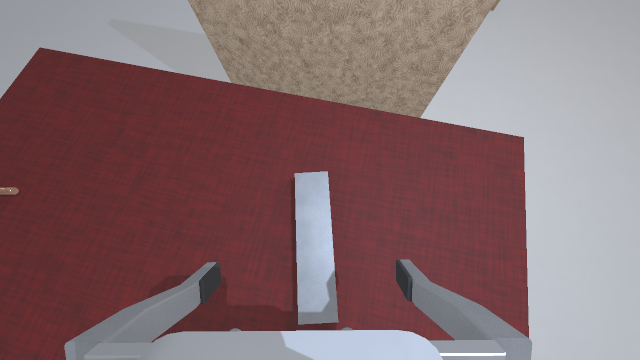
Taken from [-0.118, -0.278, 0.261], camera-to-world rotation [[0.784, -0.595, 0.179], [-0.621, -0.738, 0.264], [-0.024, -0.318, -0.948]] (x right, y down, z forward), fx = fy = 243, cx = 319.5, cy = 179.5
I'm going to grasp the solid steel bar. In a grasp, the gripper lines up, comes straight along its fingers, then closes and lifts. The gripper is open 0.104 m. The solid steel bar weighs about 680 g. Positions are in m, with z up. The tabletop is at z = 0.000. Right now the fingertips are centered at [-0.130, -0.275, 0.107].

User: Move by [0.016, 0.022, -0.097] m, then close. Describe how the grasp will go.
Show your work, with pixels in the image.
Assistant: Open fingertips: [262, 239] and [365, 238]
Their height above the table: 0.010 m
Way in: clear.
The fingers overlap it by 0.011 m from their tips.
Width at the pads: 0.035 m
Once gripped, the pads press on it head-on.
Weight: about 680 g
Center of mass: [314, 241]
The pads can hold that.
Answer: It's held firmly, and lifts cleanly.
